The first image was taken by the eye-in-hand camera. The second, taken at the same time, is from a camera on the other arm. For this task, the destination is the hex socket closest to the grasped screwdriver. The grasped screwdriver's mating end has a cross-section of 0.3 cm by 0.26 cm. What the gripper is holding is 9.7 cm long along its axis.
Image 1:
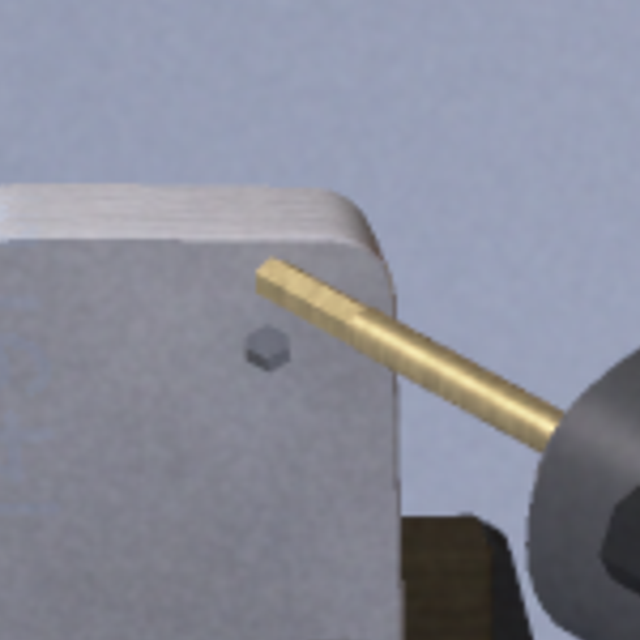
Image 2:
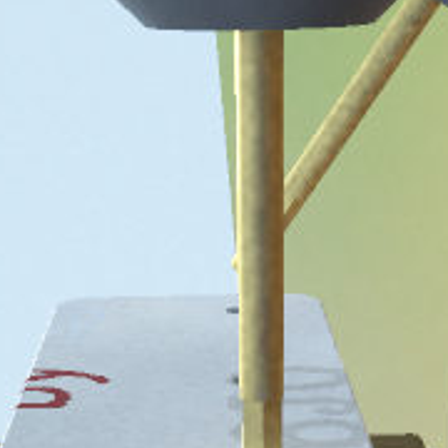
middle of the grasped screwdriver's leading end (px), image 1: (270, 276)
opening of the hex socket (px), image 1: (268, 348)
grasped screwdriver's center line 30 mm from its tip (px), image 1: (573, 444)
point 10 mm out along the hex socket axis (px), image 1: (277, 388)
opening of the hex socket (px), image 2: (241, 310)
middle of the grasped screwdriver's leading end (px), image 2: (241, 271)
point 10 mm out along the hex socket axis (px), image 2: (239, 213)
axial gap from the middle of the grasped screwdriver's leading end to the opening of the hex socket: 2.9 mm
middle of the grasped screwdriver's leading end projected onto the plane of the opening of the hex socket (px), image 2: (241, 297)
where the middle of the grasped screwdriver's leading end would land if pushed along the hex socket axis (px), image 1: (268, 266)
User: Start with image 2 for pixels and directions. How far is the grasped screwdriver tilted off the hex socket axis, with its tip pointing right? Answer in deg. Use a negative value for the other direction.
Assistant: -33
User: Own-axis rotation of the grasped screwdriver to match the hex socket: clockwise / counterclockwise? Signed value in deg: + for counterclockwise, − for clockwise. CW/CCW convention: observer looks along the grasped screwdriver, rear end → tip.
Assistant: -5
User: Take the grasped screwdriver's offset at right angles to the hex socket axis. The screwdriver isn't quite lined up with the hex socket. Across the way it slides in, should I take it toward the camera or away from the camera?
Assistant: toward
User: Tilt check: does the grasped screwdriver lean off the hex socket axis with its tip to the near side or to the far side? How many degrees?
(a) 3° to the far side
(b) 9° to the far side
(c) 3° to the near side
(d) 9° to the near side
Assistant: b
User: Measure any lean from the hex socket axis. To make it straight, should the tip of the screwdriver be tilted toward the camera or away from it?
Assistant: The tip should be tilted 9° toward the camera.
